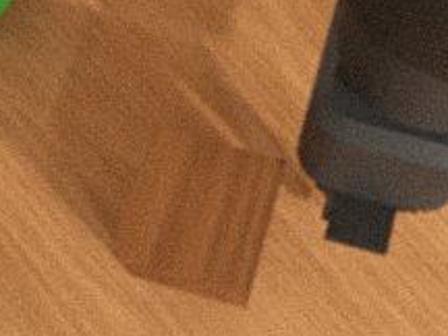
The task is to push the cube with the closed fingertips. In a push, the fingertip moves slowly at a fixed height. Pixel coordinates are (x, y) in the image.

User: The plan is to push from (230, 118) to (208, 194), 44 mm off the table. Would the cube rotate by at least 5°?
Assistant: No
